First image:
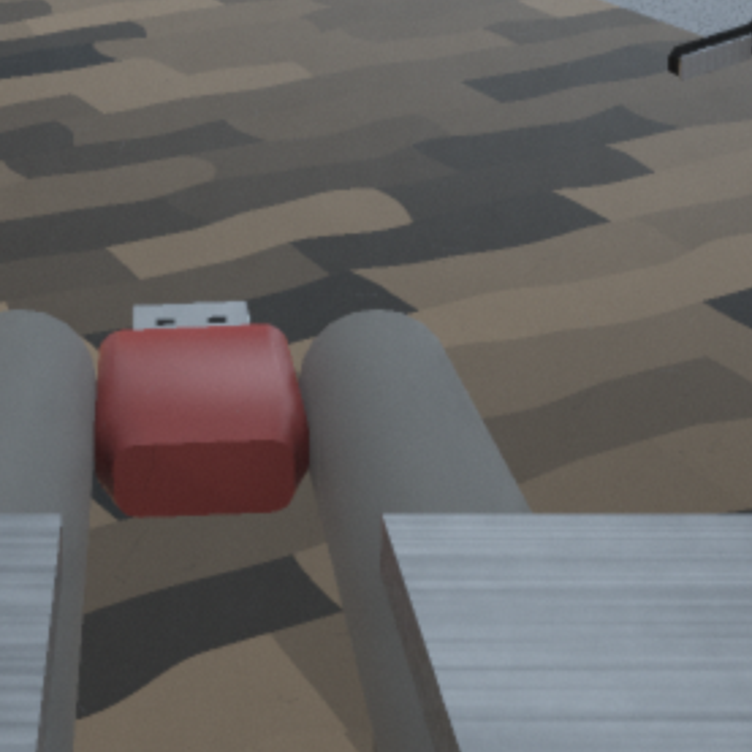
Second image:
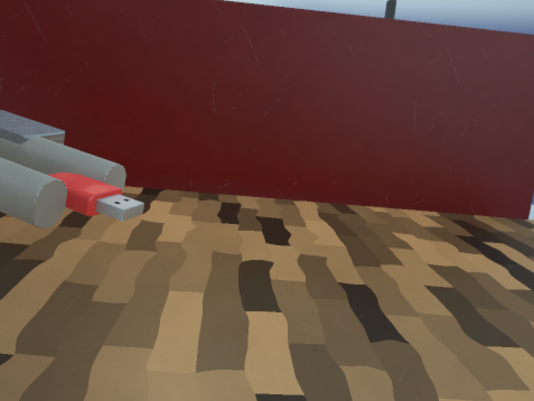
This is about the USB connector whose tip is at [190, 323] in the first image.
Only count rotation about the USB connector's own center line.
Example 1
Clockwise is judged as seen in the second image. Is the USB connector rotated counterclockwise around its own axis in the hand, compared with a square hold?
No
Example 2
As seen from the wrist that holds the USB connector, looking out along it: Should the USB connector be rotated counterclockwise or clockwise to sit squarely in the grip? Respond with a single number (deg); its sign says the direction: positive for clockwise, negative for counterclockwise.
+3
